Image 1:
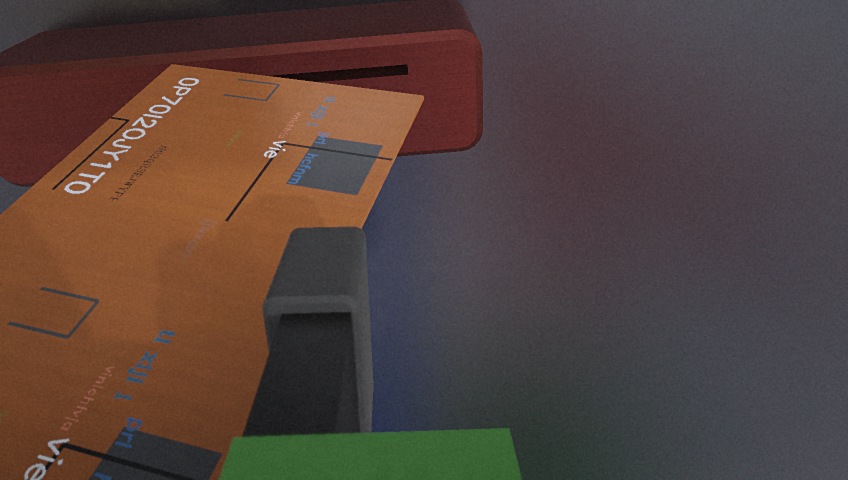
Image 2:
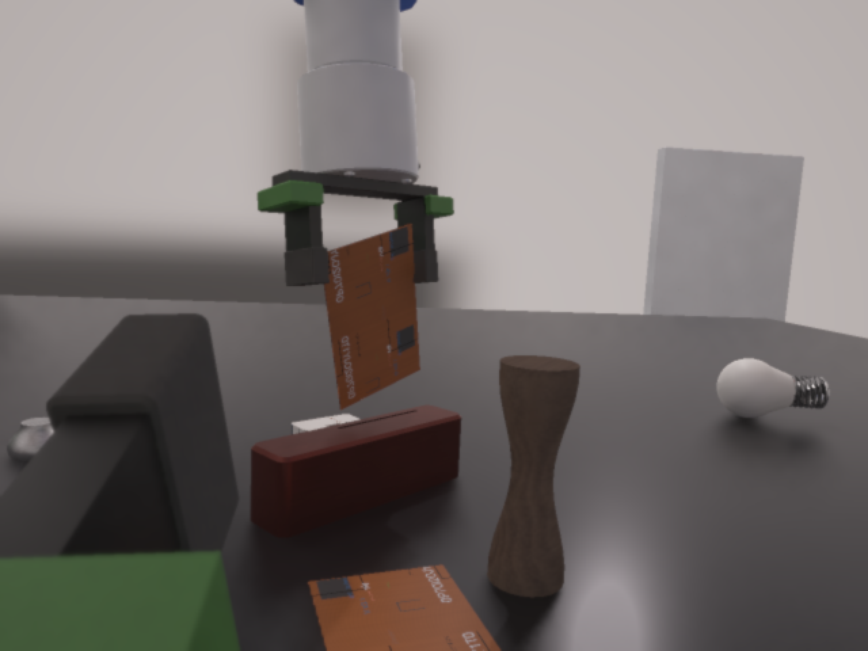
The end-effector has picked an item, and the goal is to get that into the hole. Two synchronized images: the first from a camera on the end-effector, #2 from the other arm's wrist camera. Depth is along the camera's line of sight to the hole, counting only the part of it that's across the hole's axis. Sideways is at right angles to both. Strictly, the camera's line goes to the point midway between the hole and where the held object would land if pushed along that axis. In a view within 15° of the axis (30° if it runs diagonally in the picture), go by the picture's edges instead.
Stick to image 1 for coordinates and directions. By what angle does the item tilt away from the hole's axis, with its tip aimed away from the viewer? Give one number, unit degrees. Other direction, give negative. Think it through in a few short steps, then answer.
Tip at (292, 80)
50 mm back along its center line: (145, 261)
If it were straight, that would be at (234, 209)
The difference has a component of 98.1 px away from the viewer
At about 6.0 px/mm, that's 98.1 / 6.0 = 16.3 mm
Its rear end leans asin(16.3 / 50) = 19° that way, so its tip points toward the viewer
So: -19
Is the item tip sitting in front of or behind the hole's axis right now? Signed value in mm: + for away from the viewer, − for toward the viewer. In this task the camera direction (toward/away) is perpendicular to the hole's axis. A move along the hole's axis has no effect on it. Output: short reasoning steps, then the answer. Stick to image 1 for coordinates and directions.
Image 1: tip at (292, 80), hole at (284, 79)
Image 2: tip at (381, 389), hole at (379, 418)
Let g be the gap along the axis, d the offset away from image 1's camera, and s the offset to the right in image 1
s ≈ 1.5 mm
In image 1 it looks -0.6 mm out along the axis: 0.35 g + 0.93 d - 0.01 s = -0.6
In image 2 it looks 15.9 mm out along the axis: 0.96 g - 0.27 d + 0.04 s = 15.9
Solving: g = 14.8 mm, d = -6.2 mm
So: -6.2
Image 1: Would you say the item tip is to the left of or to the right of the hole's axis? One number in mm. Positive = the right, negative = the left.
1.5
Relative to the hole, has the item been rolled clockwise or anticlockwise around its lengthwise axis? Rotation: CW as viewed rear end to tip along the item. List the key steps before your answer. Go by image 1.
Across its tip, its midline runs from (178, 66) to (416, 96)
Matched to the hole, that would run from (182, 74) to (416, 87)
So it's rolled about 4° clockwise
So: Clockwise
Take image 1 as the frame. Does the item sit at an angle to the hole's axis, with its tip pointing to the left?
No
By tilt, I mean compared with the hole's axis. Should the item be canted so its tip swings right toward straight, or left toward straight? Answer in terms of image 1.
Left
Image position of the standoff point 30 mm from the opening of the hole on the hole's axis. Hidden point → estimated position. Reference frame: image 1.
(258, 133)
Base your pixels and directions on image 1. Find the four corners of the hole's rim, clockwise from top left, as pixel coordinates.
(160, 84), (407, 64), (408, 74), (164, 94)
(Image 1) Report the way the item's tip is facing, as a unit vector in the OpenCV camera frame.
[0.26, -0.69, 0.67]
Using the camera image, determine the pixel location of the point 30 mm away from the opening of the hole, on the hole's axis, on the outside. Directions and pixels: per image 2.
(381, 363)
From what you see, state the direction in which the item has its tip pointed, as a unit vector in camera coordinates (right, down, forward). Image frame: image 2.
[0.04, 0.88, 0.47]
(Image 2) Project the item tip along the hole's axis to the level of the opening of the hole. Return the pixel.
(381, 415)
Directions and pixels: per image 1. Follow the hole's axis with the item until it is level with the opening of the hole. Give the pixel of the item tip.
(302, 59)
